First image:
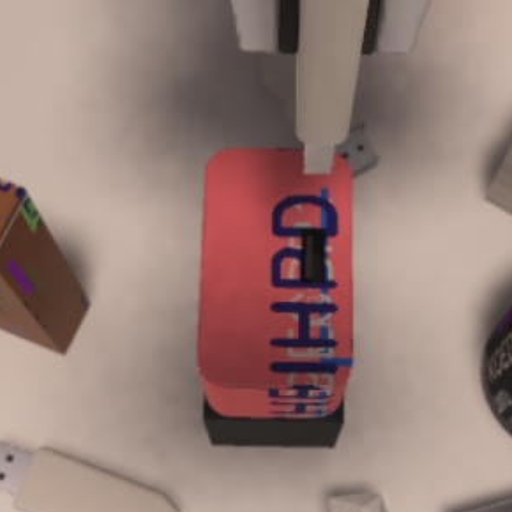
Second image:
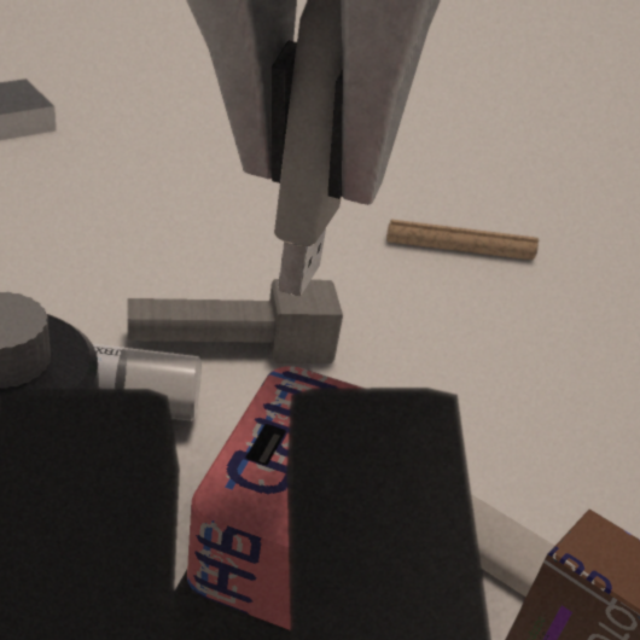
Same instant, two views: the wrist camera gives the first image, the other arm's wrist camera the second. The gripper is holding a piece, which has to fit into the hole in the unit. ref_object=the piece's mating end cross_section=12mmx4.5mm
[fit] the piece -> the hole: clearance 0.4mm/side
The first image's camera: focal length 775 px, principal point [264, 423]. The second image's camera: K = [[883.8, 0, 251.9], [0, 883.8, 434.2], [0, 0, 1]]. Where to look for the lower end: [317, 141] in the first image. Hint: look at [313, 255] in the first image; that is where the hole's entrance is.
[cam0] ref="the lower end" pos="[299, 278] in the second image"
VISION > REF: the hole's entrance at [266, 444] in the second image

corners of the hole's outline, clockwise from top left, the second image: [265, 423], [287, 430], [267, 466], [244, 458]
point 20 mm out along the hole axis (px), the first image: [319, 208]

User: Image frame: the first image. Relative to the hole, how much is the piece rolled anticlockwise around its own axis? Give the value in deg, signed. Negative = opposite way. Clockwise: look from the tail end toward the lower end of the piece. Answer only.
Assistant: 0
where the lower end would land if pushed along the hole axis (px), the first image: [305, 259]
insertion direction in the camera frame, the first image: [0.01, 0.24, 0.97]
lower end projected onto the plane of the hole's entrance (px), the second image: [275, 443]

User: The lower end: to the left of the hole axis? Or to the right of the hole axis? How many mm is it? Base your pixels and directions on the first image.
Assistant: left, 2 mm
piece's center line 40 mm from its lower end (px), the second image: [331, 62]

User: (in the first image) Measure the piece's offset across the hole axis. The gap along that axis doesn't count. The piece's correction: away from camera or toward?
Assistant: Away from the camera.

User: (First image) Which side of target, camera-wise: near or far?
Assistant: Near.
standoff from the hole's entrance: 43 mm
